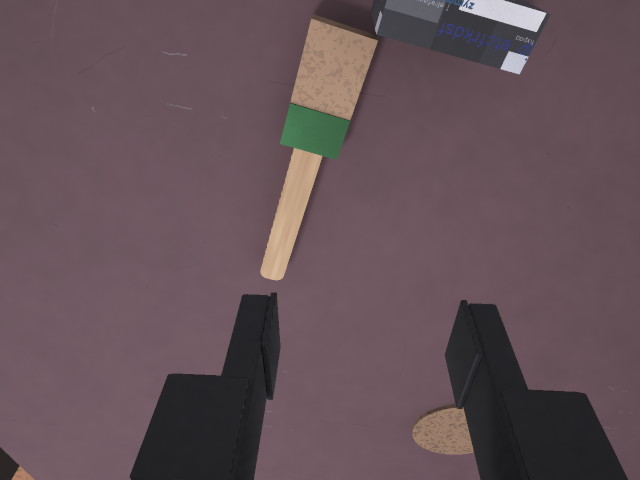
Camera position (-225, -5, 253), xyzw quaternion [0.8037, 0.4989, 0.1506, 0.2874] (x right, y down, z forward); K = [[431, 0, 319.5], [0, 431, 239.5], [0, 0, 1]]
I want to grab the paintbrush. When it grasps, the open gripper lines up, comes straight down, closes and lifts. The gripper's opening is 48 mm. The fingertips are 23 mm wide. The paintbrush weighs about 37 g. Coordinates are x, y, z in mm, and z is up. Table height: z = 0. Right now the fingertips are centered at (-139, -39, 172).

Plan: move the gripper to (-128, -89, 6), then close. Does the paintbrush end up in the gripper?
No

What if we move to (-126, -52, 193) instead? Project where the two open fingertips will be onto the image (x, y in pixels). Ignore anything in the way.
(252, 425) and (433, 434)

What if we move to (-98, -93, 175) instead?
(208, 438) and (341, 445)

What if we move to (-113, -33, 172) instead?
(340, 366) and (498, 373)
